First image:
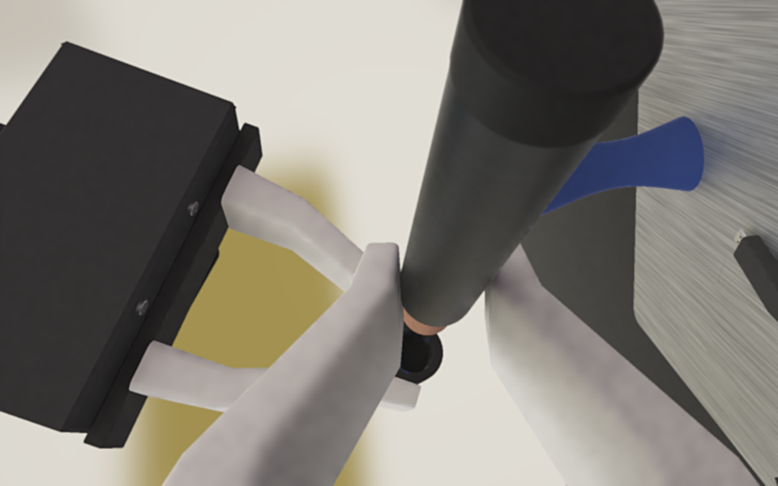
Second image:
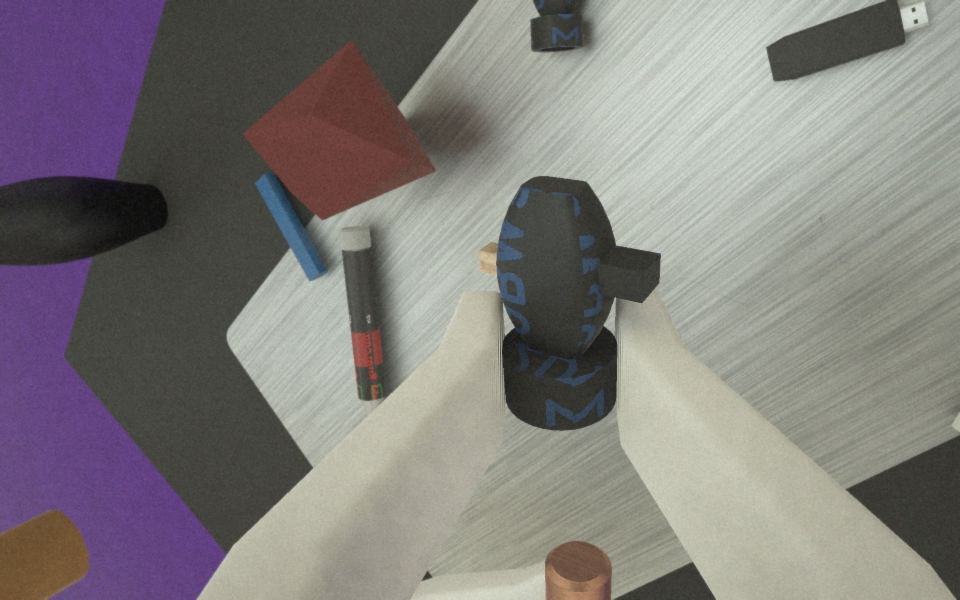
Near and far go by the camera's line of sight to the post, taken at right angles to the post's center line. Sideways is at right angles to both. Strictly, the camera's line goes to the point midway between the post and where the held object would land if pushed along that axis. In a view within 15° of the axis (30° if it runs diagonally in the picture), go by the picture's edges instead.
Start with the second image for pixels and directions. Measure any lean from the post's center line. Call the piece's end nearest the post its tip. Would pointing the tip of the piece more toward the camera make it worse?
No
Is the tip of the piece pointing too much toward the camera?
No
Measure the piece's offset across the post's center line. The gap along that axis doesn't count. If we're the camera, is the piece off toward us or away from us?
away from us
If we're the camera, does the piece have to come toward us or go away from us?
toward us
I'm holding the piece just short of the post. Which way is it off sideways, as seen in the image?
Left.
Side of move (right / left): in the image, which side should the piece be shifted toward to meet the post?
Right
